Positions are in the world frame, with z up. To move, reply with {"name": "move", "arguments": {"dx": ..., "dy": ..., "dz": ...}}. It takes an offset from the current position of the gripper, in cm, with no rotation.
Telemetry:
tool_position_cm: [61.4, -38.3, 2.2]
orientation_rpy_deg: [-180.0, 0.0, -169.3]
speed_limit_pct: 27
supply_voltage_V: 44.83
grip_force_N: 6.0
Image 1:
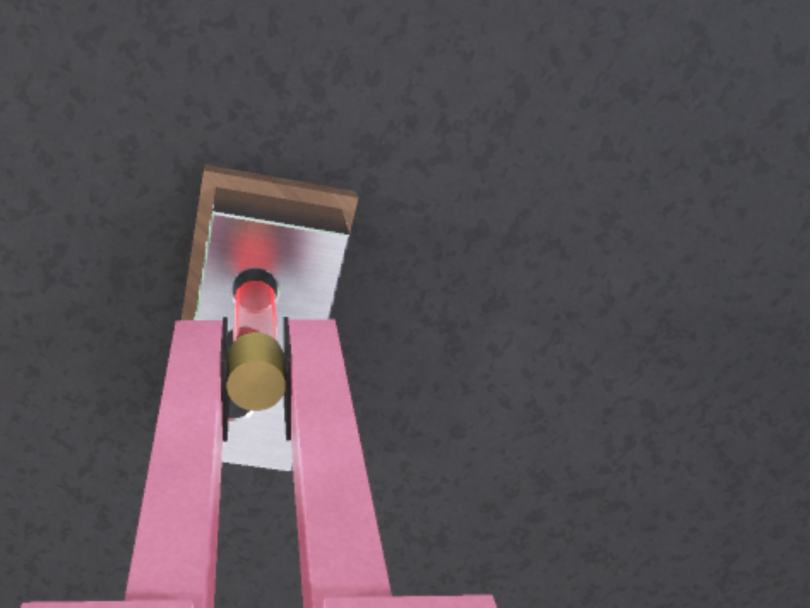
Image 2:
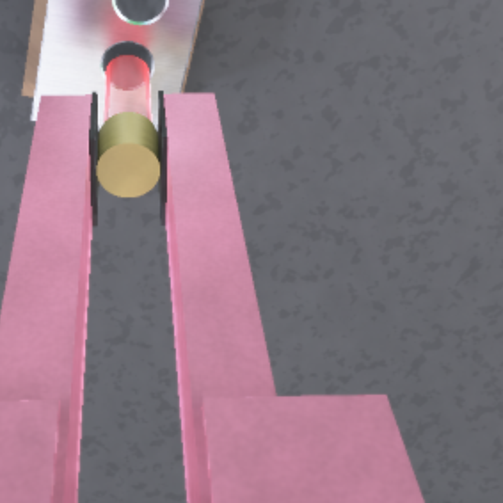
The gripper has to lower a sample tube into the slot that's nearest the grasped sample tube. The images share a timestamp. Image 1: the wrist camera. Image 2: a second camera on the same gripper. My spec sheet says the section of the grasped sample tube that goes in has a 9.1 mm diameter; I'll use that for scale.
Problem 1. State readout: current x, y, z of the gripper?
[61.4, -38.3, 2.2]

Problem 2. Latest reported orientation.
[-180.0, 0.0, -169.3]
